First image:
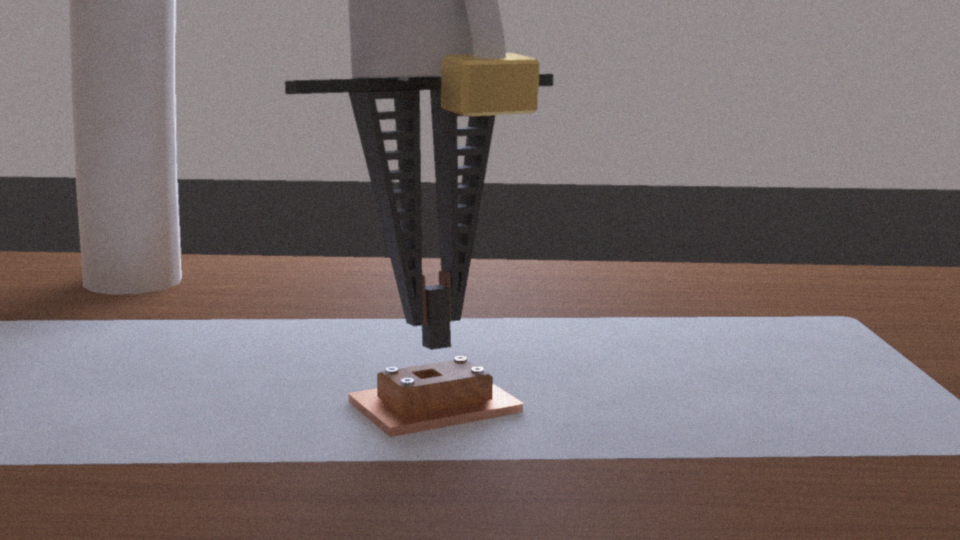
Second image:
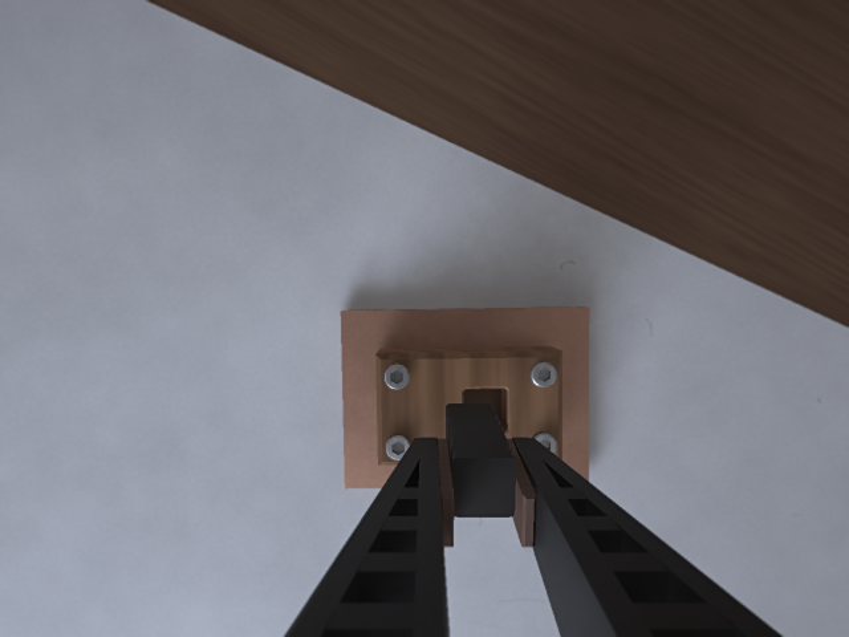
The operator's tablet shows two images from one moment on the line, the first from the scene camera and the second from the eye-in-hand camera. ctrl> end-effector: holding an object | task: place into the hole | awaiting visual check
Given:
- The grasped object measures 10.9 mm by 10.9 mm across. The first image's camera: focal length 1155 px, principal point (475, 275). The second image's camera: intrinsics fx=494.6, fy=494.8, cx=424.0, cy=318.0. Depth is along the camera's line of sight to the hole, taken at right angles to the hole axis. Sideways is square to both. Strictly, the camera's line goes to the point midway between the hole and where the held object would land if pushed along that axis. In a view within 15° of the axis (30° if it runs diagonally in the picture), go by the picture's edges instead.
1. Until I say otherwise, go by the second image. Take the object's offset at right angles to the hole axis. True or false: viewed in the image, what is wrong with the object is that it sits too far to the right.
False
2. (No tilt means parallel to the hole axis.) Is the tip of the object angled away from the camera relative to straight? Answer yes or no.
no
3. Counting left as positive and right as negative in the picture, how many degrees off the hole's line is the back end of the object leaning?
2°
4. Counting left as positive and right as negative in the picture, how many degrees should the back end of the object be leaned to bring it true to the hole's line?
-2°
